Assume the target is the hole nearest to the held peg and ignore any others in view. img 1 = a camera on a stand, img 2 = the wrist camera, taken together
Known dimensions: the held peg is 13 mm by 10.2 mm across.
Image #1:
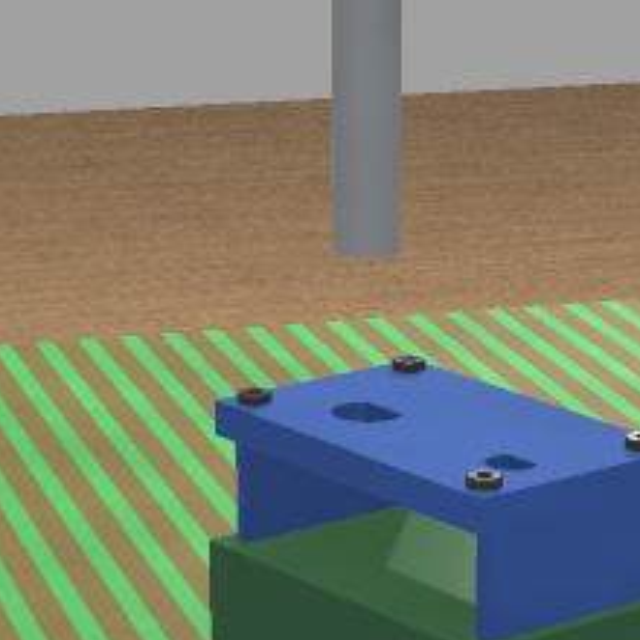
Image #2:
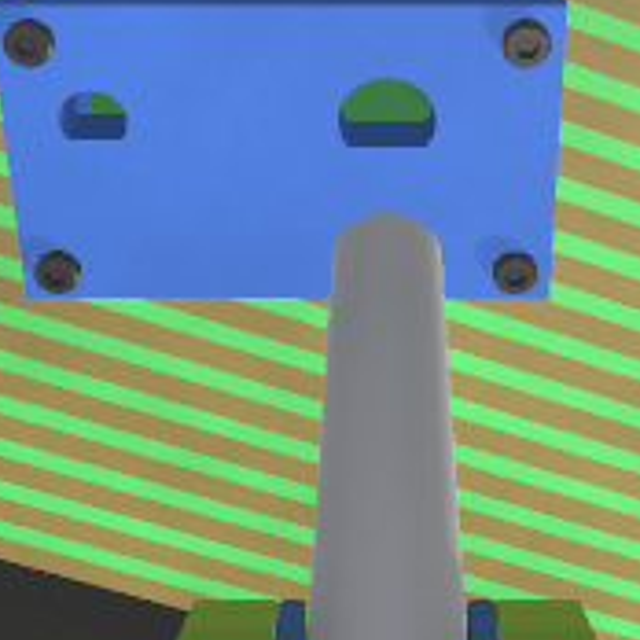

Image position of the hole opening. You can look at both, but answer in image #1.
(368,411)

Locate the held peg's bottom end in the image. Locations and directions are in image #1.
(367,249)

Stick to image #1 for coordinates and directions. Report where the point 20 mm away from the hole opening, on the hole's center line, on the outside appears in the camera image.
(368,310)

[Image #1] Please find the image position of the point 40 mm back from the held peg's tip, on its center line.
(367,35)

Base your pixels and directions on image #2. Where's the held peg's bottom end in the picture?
(387,258)

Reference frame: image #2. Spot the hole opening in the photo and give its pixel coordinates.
(386,121)

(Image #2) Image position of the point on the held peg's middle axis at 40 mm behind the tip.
(387,534)

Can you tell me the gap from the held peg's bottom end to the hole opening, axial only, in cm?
3.18 cm

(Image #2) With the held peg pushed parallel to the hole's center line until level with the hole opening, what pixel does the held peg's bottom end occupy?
(387,120)

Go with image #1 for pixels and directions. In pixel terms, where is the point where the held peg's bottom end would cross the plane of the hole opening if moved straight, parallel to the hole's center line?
(367,411)
